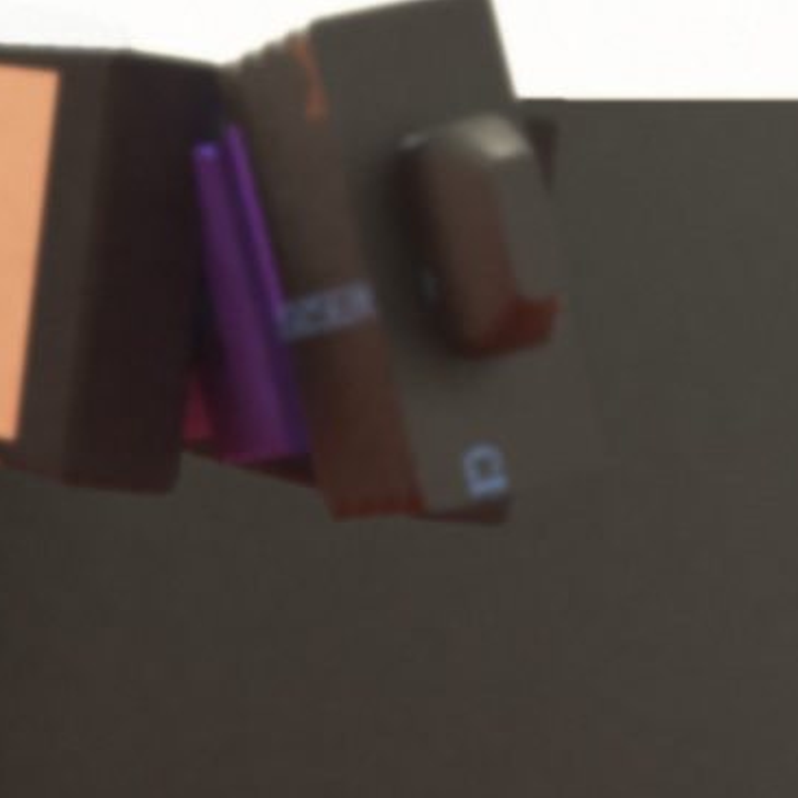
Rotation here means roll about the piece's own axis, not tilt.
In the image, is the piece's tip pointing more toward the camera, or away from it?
toward

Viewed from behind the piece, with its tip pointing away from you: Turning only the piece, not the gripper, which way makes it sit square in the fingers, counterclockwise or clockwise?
counterclockwise

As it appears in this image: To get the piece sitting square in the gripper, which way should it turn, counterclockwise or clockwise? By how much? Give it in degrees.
19° clockwise

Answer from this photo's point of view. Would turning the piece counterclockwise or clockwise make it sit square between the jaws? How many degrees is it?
19° clockwise
